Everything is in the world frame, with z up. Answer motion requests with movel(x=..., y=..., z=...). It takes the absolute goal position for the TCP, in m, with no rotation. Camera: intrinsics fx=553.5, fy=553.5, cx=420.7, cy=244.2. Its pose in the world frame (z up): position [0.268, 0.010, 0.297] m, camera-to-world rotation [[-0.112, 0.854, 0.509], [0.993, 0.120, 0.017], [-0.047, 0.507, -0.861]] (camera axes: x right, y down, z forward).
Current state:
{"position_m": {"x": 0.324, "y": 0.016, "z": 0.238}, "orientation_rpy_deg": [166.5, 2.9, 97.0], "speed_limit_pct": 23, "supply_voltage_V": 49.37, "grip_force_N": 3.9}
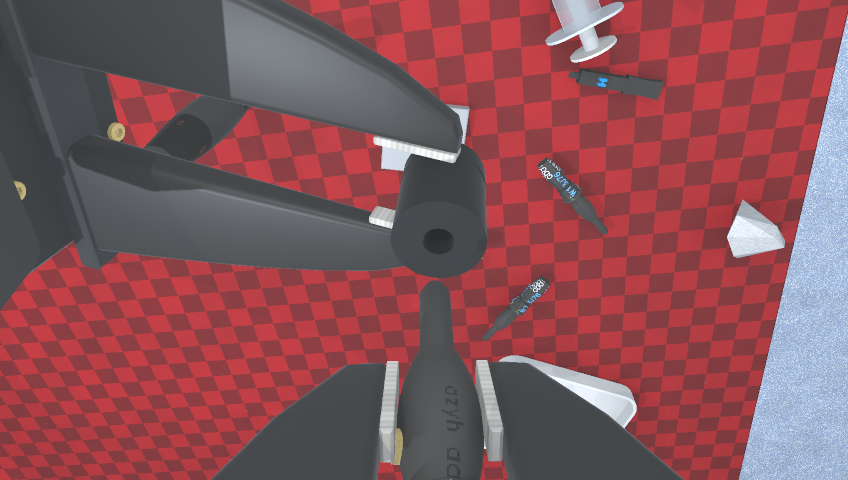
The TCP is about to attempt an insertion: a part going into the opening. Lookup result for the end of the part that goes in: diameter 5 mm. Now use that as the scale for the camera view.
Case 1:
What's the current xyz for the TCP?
{"x": 0.324, "y": 0.016, "z": 0.238}
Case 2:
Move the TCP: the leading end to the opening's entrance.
movel(x=0.320, y=0.016, z=0.229)
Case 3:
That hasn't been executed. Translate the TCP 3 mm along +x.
movel(x=0.327, y=0.016, z=0.238)
